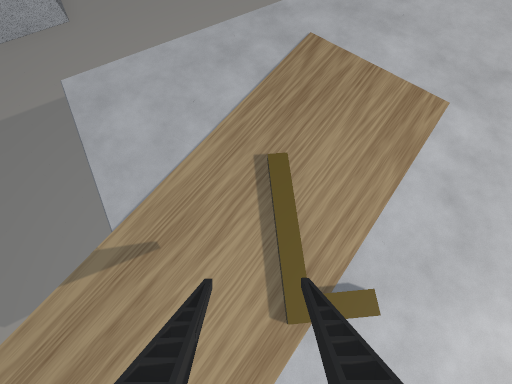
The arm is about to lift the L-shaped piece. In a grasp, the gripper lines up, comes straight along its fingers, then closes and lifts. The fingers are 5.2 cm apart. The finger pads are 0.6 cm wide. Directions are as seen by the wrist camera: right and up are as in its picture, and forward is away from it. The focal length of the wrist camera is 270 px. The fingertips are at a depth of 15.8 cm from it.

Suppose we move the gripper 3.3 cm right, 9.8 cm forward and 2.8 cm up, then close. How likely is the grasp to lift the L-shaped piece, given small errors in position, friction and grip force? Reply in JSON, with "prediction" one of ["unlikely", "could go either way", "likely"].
{"prediction": "unlikely"}
